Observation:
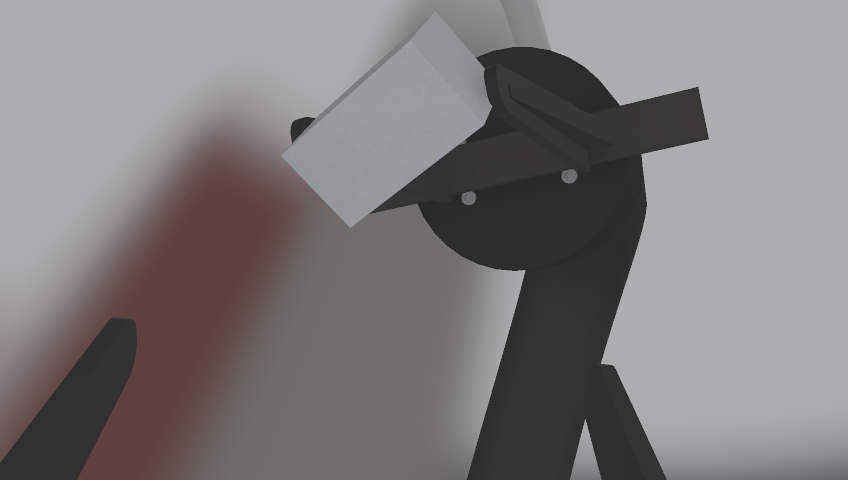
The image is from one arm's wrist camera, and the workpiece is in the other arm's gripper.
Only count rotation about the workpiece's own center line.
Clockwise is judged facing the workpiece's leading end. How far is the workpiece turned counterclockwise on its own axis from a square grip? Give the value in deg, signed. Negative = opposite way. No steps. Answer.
23
